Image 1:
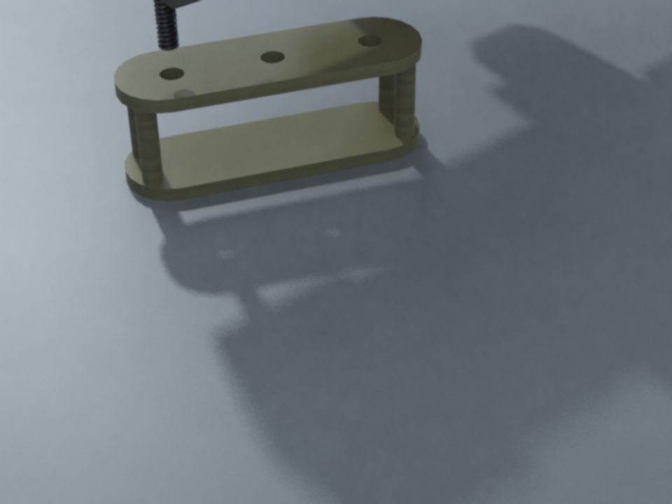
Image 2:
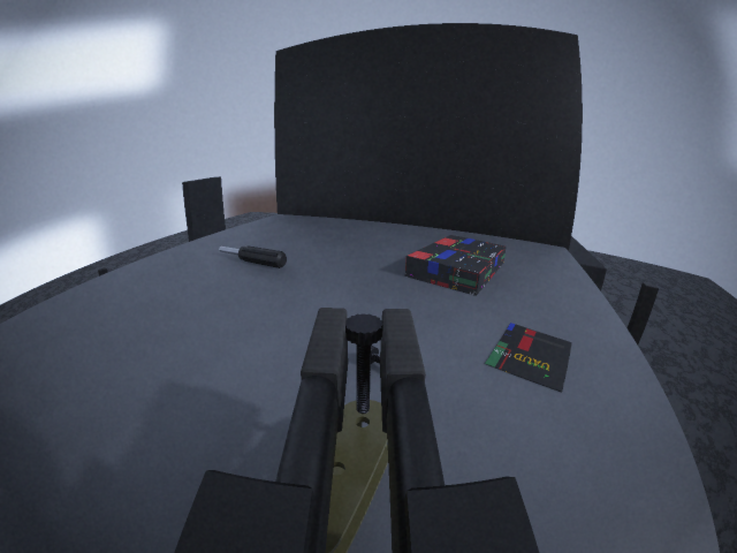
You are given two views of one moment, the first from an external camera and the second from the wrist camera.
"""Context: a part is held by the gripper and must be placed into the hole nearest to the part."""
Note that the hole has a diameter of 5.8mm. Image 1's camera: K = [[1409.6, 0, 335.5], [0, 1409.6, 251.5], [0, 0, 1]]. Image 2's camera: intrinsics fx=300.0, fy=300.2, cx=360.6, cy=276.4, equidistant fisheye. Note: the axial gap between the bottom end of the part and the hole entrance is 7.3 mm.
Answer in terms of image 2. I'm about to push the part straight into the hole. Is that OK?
Yes. It's lined up and straight, so push it straight in.
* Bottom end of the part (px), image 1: (168, 46)
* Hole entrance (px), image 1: (171, 73)
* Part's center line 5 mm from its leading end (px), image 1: (166, 26)
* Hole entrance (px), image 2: (362, 421)
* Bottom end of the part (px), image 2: (362, 409)
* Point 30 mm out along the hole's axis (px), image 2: (363, 364)
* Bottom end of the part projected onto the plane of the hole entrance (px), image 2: (362, 421)
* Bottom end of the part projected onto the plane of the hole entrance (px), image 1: (171, 73)
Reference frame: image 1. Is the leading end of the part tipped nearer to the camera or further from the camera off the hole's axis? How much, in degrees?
0°
